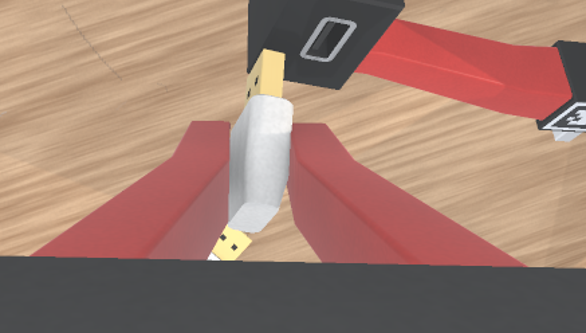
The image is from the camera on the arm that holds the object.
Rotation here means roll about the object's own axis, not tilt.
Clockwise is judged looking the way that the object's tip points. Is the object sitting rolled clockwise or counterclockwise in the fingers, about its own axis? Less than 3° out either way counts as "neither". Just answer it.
clockwise
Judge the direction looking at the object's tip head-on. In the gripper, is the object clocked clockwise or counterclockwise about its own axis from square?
counterclockwise
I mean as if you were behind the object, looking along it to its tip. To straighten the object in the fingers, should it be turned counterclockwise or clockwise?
counterclockwise
